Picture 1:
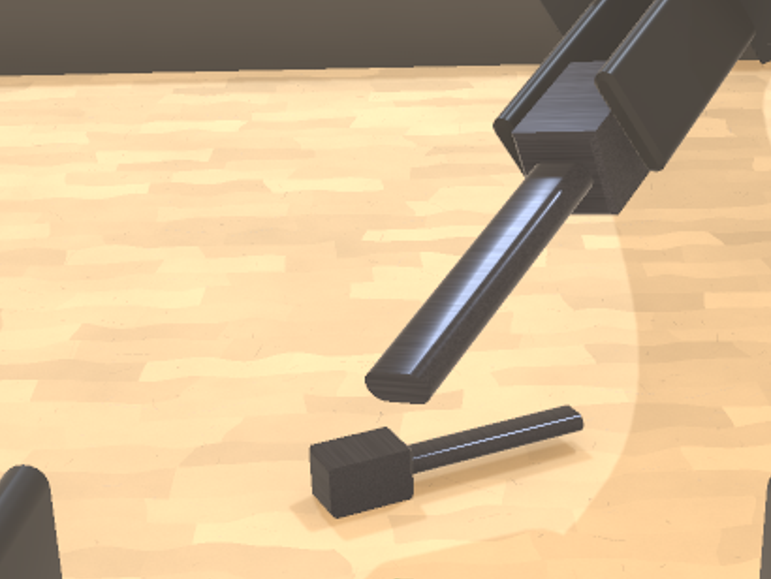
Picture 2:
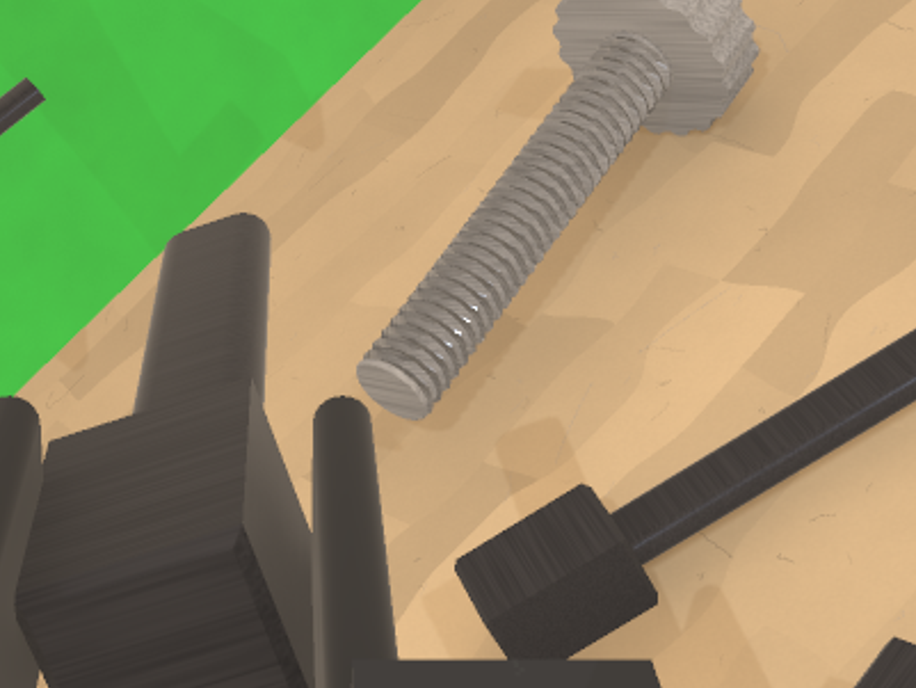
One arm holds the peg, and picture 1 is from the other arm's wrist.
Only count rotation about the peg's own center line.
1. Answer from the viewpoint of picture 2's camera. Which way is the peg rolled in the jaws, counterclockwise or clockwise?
Counterclockwise

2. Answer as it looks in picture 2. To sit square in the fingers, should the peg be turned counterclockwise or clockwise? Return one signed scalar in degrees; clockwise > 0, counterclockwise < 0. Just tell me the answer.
19

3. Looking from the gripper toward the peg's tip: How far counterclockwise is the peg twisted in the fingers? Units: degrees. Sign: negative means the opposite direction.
19

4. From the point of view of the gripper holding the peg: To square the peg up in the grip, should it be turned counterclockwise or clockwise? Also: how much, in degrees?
Clockwise, 19°
